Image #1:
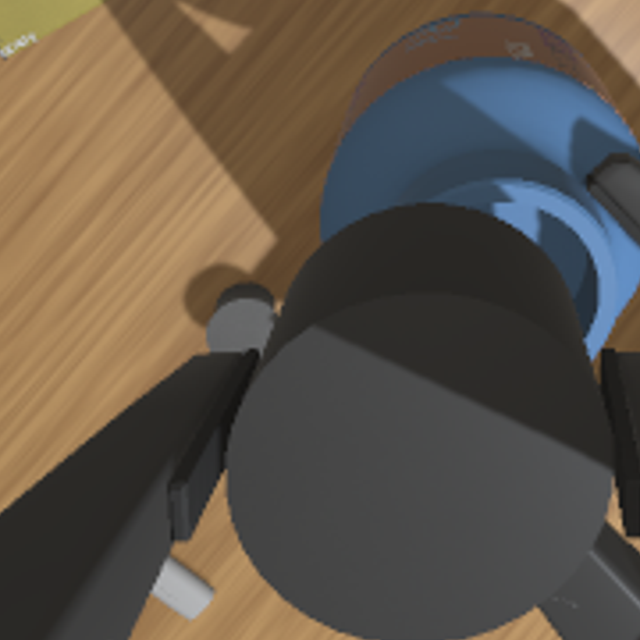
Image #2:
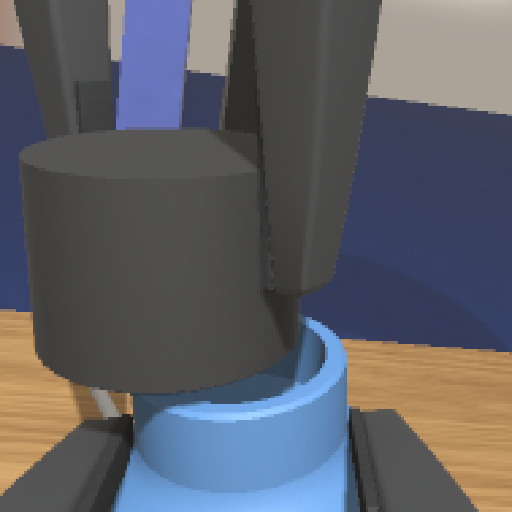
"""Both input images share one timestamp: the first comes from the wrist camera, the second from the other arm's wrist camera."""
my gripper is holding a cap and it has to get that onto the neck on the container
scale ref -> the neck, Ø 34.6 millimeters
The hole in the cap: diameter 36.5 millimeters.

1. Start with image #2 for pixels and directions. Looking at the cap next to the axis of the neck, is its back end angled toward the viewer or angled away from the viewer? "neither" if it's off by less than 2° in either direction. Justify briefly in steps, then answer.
If it were straight, the cap would be seen about 63° from end-on
It's seen about 66° from end-on
Its back end leans 66 - 63 = 3° away from the viewer, so its leading end points toward the viewer
Answer: away
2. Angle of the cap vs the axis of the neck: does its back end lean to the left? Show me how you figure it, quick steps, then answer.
Leading end at [170, 330]
20 mm back along its center line: [167, 211]
If it were straight, that would be at [160, 213]
The difference has a component of 6.9 px to the right
At about 6.62 px/mm, that's 6.9 / 6.62 = 1.0 mm
Its back end leans asin(1.0 / 20) = 3° that way, so its leading end points to the left
Answer: no
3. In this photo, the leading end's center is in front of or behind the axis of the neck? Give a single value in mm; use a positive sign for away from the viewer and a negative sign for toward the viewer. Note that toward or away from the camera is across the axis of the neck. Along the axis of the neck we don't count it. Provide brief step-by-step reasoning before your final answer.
Image #2: leading end at [170, 330], neck at [238, 353]
Image #1: leading end at [429, 347], neck at [499, 296]
Let g be the gap along the axis, d the offset away from image #2's camera, and s the offset to the right in image #2
s ≈ -10.5 mm
In image #2 it looks 4.4 mm out along the axis: 0.87 g + 0.49 d + 0.02 s = 4.4
In image #1 it looks 5.4 mm out along the axis: 0.47 g - 0.62 d - 0.62 s = 5.4
Solving: g = 3.0 mm, d = 4.1 mm
Answer: +4.1
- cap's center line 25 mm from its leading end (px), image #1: [424, 450]
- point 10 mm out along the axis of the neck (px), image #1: [503, 333]
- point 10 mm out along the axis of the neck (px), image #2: [235, 296]
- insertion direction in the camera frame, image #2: [0.02, 0.95, 0.32]
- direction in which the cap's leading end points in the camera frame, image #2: [-0.02, 0.96, 0.26]
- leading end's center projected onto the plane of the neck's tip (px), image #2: [172, 347]
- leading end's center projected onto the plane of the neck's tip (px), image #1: [429, 335]
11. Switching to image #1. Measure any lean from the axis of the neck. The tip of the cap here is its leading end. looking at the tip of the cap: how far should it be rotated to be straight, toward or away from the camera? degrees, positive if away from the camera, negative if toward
-4°
